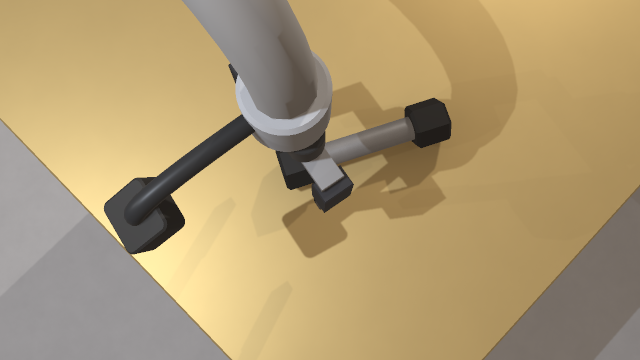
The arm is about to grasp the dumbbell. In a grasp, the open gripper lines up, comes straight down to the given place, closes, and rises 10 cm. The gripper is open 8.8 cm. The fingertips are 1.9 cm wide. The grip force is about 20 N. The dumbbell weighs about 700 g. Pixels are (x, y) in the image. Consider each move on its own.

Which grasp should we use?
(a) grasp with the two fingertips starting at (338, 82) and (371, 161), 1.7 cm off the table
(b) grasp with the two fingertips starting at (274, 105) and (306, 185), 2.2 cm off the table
(a)

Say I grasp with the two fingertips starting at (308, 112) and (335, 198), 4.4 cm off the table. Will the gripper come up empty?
Yes

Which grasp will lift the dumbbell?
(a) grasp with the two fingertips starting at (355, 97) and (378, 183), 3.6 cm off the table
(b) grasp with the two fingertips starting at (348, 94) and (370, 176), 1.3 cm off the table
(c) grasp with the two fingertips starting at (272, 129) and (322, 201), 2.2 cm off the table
(b)

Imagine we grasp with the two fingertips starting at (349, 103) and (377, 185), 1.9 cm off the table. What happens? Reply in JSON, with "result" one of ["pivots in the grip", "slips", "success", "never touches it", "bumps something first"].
{"result": "success"}
